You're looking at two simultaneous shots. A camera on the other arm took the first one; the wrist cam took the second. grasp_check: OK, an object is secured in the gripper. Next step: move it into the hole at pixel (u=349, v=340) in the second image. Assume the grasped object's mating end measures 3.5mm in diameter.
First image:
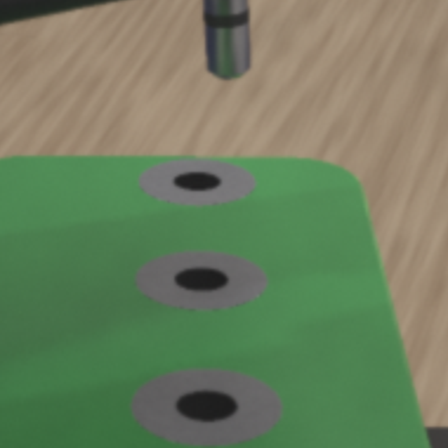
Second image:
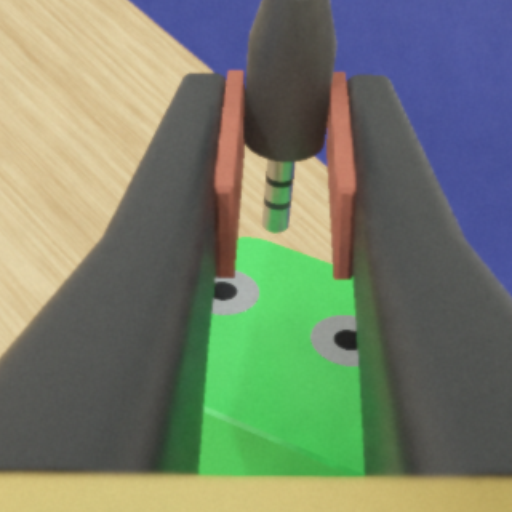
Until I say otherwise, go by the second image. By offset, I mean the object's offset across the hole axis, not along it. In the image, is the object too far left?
Yes
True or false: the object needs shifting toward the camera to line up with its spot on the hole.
True
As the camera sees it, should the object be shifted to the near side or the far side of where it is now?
the near side
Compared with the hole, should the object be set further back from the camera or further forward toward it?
Further forward
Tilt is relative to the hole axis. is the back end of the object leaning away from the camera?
no
